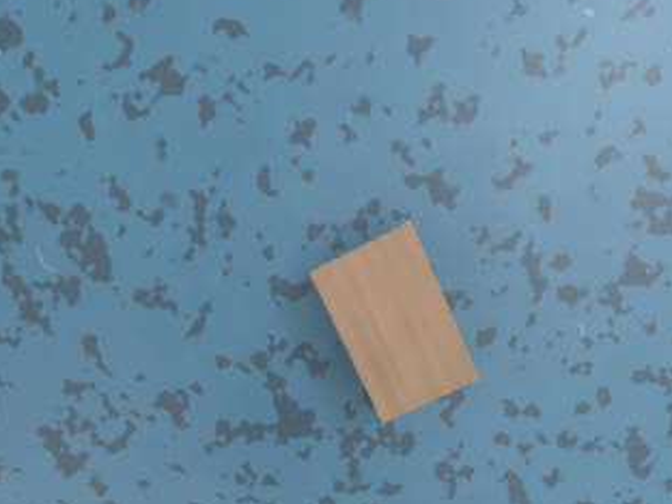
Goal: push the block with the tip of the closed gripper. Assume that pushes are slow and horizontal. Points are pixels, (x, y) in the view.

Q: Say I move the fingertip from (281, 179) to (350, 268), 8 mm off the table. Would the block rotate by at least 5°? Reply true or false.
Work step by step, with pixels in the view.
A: In the view, it goes mostly down.
The center of mass is at (393, 323).
The push's line passes through the center of mass.
Pushing down, through the center of mass, slides it with almost no turn.
Answer: false
